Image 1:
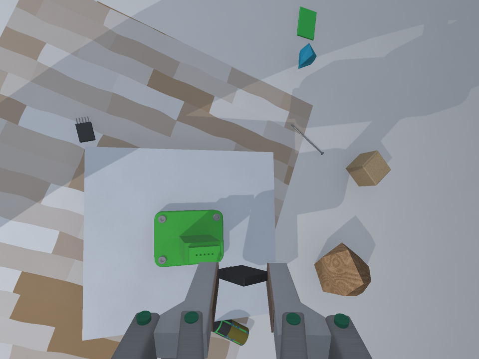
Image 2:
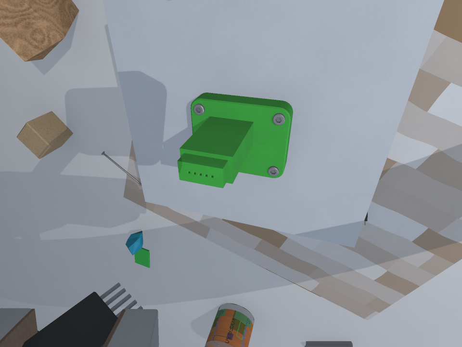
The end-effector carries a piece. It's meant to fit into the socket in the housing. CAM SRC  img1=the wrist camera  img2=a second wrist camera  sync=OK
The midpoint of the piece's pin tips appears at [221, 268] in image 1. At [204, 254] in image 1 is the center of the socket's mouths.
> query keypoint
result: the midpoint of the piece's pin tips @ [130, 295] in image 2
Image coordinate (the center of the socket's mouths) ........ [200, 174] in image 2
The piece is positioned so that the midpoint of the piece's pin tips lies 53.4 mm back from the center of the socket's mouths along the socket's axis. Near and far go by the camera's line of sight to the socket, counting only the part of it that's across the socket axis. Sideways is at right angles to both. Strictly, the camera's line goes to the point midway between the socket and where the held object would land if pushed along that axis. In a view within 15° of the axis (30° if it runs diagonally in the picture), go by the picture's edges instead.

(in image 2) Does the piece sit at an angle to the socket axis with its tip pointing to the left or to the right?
right
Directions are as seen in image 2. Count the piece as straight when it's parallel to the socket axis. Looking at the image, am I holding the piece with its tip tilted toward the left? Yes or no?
No
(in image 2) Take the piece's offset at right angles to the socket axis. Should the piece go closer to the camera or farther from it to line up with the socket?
Closer
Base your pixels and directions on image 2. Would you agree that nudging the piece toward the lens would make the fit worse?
No
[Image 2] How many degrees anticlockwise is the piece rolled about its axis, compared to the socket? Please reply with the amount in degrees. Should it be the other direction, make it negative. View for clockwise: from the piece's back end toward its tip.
-1
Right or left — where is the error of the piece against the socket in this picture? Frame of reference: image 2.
Right
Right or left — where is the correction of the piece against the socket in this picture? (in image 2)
Left
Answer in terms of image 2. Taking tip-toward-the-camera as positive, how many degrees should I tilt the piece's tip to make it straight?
-13 degrees
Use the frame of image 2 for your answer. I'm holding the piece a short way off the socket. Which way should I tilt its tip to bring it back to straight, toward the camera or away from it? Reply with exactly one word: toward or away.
away
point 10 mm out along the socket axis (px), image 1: [207, 257]
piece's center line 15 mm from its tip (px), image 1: [243, 275]
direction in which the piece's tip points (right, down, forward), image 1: [-0.64, 0.06, 0.76]
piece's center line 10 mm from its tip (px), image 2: [94, 324]
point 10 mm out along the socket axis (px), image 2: [190, 188]
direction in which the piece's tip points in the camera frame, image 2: [0.65, -0.43, 0.63]
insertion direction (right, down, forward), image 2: [0.30, -0.53, 0.79]
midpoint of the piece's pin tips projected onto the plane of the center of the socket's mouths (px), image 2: [205, 182]
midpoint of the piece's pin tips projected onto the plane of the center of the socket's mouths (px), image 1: [201, 249]
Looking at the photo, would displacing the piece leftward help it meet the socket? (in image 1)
No
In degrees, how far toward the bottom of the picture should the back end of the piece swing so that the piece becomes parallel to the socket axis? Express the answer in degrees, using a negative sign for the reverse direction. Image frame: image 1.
1
